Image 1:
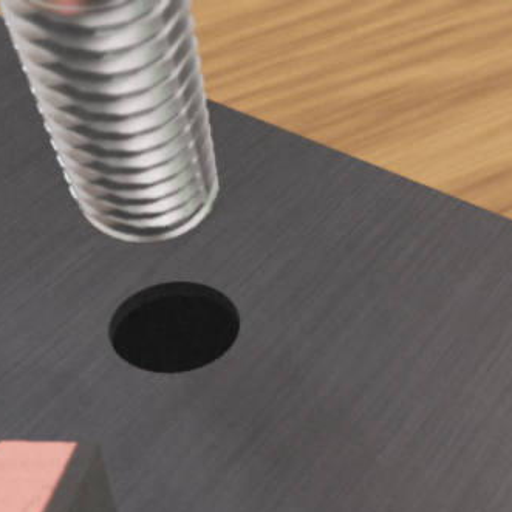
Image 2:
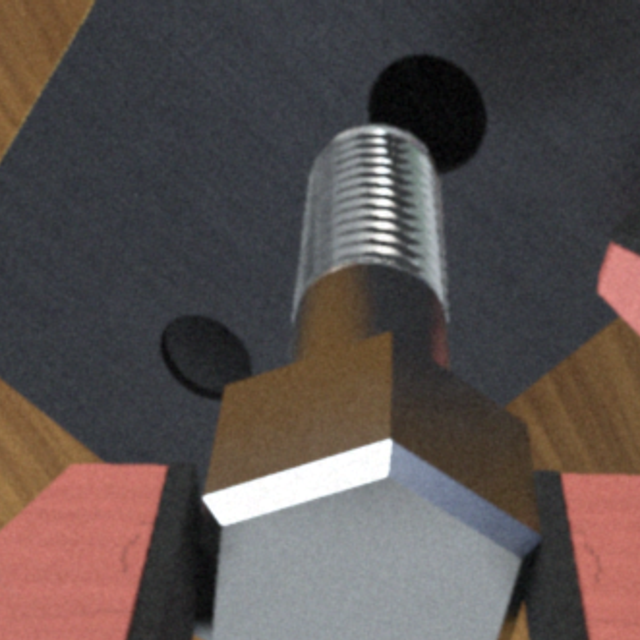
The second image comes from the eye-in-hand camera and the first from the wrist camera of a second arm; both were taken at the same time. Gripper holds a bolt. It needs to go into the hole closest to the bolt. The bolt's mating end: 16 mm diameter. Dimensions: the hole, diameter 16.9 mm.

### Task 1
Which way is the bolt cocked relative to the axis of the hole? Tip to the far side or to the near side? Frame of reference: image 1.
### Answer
Far side
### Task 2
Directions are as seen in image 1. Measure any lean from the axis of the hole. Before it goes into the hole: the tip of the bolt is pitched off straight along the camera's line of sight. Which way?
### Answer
Away from the lens
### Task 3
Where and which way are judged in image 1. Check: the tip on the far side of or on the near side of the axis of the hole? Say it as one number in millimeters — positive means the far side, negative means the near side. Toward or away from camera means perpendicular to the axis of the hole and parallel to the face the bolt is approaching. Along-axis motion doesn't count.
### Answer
0
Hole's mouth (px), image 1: (175, 325)
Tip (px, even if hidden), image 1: (147, 187)
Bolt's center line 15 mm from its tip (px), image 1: (122, 94)
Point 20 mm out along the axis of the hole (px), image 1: (149, 200)
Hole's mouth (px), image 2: (426, 116)
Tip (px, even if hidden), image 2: (374, 183)
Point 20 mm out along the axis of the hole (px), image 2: (380, 178)
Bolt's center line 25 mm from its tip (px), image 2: (371, 287)
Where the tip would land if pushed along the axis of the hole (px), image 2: (424, 115)
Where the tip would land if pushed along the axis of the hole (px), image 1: (175, 324)
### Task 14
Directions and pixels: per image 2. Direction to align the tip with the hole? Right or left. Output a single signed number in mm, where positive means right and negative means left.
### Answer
0
